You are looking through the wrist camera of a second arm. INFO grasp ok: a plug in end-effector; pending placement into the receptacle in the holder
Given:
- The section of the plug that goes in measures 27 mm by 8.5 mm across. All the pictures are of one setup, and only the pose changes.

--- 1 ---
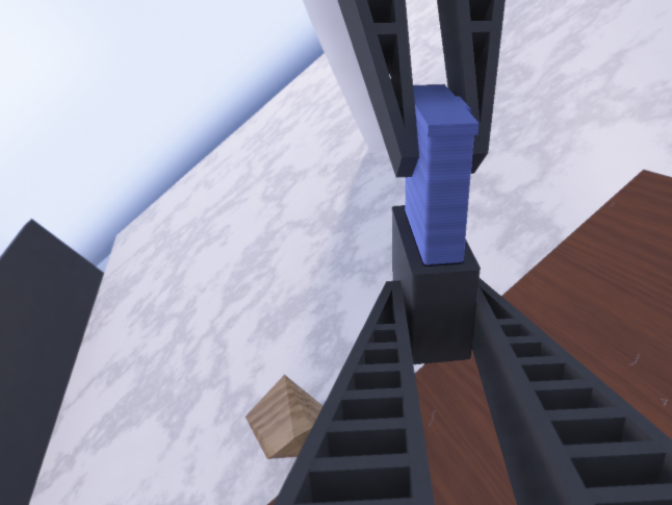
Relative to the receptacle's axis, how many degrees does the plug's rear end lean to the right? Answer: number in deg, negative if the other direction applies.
0.0

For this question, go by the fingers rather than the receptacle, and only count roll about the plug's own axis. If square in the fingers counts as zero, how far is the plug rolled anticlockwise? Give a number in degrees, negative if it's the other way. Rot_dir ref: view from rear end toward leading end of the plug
0.0

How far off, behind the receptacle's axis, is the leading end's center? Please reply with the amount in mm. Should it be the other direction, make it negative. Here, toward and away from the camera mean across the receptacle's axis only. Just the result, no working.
0.0

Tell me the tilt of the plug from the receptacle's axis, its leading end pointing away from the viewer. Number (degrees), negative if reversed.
0.0

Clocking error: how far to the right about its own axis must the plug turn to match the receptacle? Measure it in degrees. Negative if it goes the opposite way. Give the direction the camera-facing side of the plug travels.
0.0

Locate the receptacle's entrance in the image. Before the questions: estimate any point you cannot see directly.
(431, 234)

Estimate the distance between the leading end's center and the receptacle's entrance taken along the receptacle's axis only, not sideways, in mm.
0.2 mm

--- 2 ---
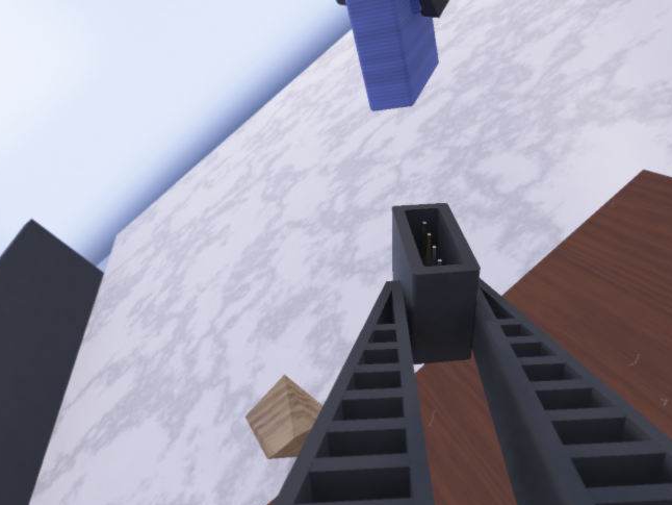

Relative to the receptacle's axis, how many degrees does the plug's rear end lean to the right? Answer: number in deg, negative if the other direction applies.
-11.3

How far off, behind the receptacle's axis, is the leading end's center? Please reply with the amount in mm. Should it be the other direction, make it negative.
4.9

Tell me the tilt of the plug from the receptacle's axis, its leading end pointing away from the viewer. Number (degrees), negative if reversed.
2.4

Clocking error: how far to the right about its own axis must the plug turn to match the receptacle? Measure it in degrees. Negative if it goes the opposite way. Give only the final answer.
21.8

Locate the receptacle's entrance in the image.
(431, 234)

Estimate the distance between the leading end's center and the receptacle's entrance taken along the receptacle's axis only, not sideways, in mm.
30.6 mm

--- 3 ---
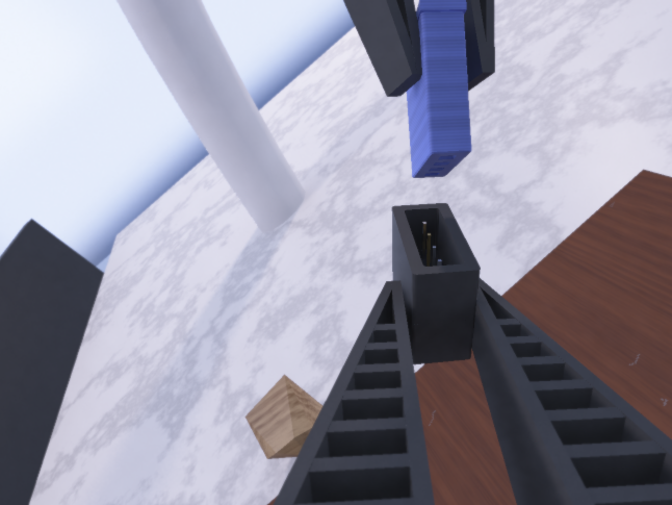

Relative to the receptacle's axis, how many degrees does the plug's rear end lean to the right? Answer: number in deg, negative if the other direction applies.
-6.3

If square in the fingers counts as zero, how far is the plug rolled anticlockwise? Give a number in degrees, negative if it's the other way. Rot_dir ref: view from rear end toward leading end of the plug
-22.8

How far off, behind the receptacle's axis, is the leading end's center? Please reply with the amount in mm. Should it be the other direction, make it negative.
6.5

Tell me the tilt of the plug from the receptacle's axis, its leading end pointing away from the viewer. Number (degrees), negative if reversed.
-31.3

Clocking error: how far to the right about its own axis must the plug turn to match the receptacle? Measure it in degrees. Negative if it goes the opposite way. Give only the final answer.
0.6

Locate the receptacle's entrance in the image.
(431, 234)

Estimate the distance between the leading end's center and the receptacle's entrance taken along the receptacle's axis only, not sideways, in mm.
13.4 mm

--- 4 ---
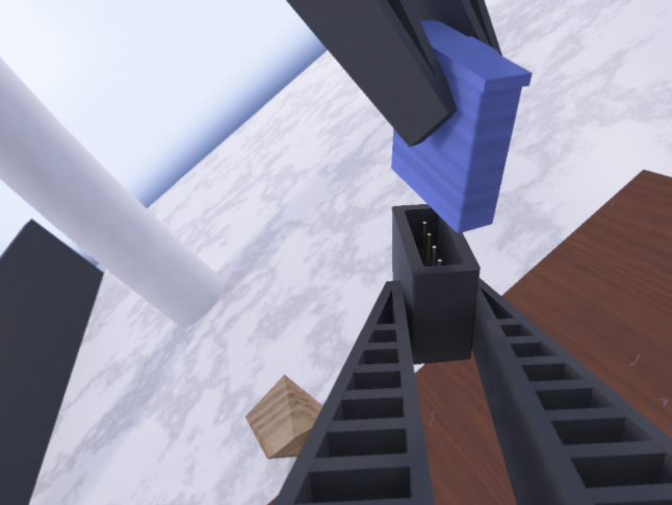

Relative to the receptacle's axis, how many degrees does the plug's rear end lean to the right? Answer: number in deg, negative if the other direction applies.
4.1

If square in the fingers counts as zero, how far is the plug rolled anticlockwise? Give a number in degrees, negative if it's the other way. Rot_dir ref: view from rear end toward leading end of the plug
-19.2

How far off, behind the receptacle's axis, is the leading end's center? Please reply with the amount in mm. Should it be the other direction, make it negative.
-5.1

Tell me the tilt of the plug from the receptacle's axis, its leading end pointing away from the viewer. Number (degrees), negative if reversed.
7.5

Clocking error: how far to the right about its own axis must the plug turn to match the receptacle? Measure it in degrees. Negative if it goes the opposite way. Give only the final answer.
-20.9

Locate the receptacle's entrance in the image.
(431, 234)

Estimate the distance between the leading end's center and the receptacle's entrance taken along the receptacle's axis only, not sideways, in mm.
11.8 mm

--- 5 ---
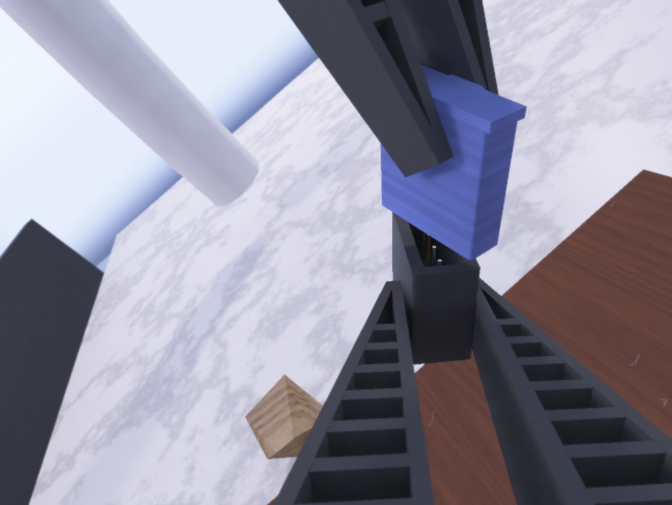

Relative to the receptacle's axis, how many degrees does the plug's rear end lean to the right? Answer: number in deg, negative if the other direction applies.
0.7

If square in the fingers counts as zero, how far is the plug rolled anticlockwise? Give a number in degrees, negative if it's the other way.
0.2

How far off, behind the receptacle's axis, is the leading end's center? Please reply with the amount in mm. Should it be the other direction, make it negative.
-5.5

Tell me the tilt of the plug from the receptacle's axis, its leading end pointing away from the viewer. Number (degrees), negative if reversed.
8.3

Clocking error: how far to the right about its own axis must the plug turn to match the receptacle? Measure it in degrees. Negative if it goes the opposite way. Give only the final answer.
-34.1

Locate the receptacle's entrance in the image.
(431, 234)

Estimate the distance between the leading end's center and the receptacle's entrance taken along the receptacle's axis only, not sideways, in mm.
5.4 mm
